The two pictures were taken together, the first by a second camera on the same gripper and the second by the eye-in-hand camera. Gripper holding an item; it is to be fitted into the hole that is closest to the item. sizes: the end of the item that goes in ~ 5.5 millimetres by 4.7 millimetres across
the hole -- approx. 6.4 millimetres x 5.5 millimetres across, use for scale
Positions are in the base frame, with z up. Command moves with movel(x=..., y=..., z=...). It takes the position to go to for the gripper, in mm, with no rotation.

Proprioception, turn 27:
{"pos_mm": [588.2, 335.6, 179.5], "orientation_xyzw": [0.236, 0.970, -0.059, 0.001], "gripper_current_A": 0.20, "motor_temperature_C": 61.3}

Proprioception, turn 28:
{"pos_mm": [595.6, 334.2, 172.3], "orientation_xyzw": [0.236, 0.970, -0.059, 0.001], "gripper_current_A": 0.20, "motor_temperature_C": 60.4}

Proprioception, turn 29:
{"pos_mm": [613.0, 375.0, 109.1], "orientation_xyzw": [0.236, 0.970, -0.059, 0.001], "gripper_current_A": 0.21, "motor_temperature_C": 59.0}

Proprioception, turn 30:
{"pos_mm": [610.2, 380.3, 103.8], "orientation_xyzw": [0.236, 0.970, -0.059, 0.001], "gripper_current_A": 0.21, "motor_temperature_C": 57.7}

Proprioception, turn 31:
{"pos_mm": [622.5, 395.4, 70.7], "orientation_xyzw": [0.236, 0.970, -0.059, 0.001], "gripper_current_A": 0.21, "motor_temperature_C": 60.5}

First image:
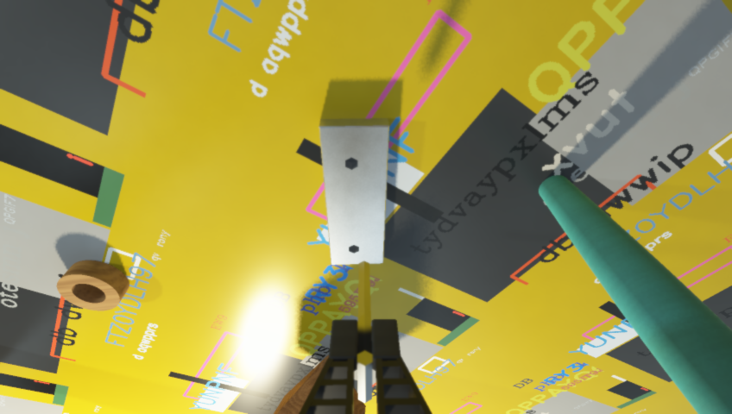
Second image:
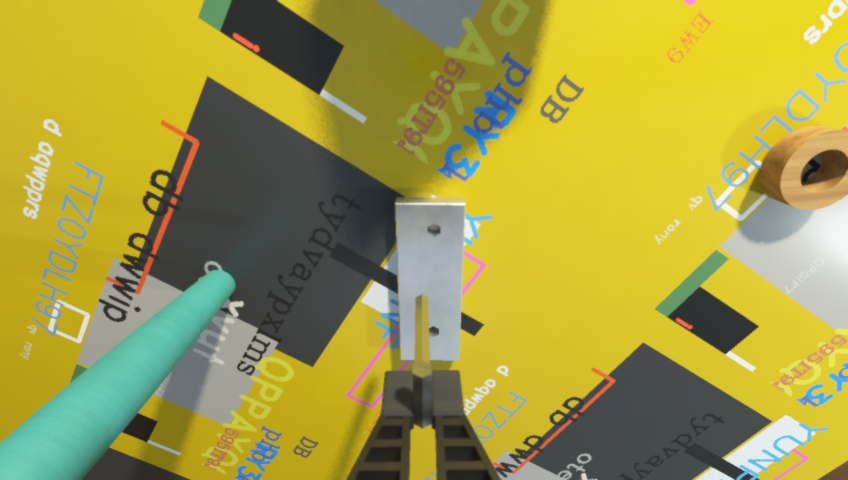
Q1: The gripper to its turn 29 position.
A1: movel(x=613.0, y=375.0, z=109.1)

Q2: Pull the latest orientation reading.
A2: [0.236, 0.970, -0.059, 0.001]
